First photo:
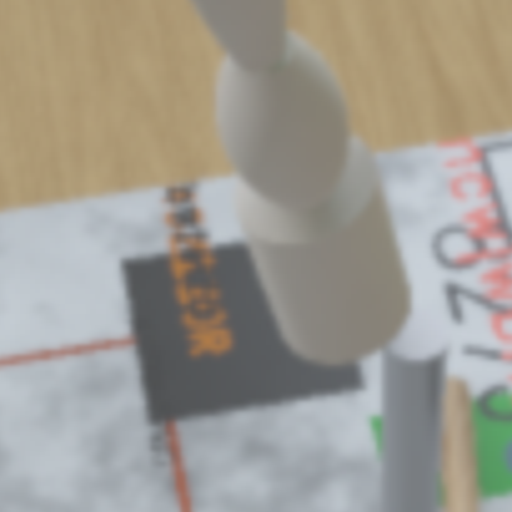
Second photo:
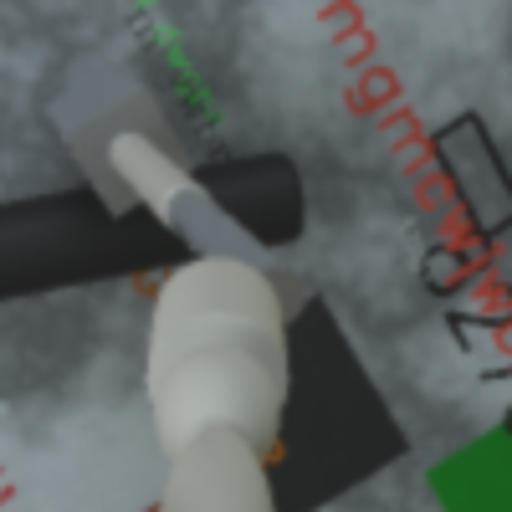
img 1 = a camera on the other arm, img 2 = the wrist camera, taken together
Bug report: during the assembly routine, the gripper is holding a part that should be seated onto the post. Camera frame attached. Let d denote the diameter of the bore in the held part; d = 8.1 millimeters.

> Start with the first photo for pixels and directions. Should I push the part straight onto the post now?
No. Tilt the part's rear end 12 degrees to the right and 2 degrees away from the viewer, pivoting on its leading end. Move the part 7.8 mm to the right and 1.0 mm toward the viewer. Then push it straight on.

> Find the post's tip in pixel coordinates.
[415, 333]

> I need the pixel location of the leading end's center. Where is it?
[346, 310]

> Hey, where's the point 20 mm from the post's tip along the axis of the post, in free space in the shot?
[421, 200]

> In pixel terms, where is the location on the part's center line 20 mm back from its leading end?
[303, 182]

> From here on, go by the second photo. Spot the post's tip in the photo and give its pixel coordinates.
[275, 297]

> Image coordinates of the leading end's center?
[218, 318]

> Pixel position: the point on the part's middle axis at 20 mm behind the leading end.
[217, 381]

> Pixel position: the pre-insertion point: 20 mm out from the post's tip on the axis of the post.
[317, 338]

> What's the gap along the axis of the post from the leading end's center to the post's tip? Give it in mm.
2.6 mm

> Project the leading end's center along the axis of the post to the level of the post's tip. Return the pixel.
[214, 312]

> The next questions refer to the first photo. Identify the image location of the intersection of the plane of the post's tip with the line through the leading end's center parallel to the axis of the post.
[346, 326]

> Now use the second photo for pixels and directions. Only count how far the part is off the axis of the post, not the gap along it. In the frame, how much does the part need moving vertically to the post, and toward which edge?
1.5 mm, toward the top edge
